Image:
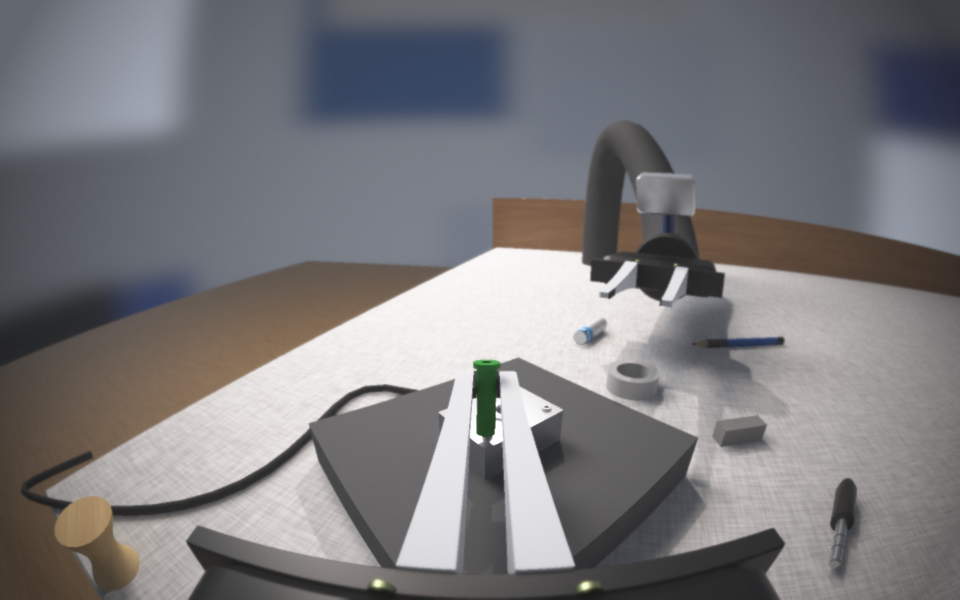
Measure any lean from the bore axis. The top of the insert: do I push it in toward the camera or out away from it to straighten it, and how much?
In toward the camera, 13 degrees
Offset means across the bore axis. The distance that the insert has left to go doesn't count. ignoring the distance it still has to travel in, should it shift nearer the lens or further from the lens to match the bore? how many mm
further from the lens, 23.1 mm
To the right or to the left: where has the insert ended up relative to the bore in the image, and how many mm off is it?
To the left, 7.9 mm
